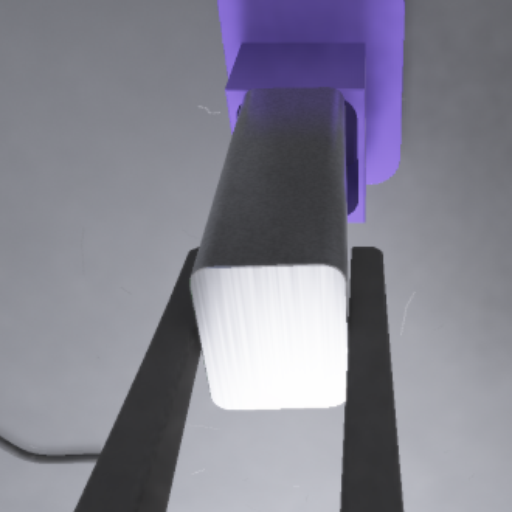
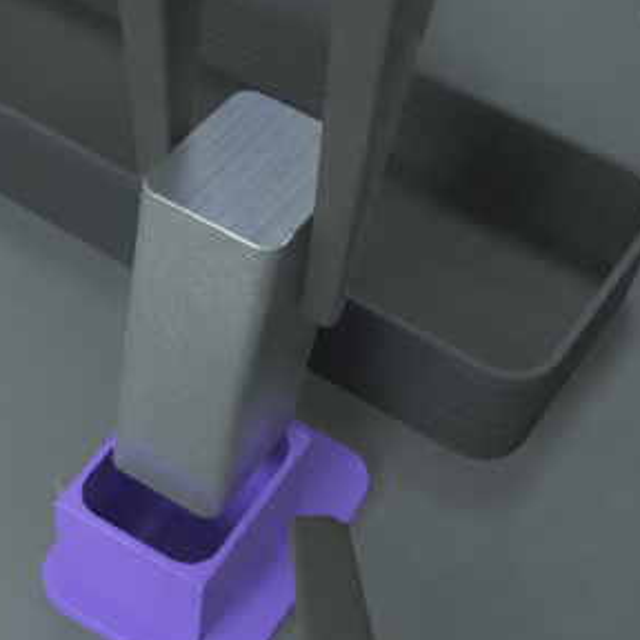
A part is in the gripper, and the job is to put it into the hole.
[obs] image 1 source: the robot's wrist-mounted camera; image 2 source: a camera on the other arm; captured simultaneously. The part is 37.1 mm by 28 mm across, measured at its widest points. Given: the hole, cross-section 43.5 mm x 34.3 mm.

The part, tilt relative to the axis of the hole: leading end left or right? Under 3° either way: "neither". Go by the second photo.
left
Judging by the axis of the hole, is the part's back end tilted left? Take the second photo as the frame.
no
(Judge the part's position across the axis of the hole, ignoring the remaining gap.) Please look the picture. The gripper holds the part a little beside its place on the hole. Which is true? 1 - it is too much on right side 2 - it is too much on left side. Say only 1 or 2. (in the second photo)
1
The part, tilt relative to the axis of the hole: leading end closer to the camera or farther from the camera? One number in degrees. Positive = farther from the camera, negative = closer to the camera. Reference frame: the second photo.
-3.0
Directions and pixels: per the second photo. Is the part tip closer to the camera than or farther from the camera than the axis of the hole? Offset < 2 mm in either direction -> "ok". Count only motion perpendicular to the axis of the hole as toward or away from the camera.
farther
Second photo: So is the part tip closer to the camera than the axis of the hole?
no
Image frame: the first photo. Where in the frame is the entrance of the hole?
(300, 161)
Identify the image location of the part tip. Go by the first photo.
(297, 147)
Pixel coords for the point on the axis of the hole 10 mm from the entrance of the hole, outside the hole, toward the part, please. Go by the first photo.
(297, 180)
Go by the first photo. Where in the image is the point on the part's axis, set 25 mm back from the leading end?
(291, 194)
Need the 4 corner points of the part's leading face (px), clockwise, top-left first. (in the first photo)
(241, 88), (344, 86), (347, 201), (254, 203)
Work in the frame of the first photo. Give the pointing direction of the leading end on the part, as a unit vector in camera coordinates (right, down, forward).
[-0.04, -0.54, 0.84]
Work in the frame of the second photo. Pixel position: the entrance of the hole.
(187, 468)
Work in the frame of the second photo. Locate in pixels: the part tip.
(203, 439)
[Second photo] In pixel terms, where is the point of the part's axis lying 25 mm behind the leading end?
(217, 365)
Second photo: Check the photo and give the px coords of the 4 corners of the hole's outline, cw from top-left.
(175, 371), (301, 438), (199, 576), (67, 499)
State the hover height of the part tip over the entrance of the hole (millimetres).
3.1
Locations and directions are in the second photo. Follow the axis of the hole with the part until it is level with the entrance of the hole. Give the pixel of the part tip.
(202, 447)
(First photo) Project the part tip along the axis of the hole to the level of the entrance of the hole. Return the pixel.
(298, 141)
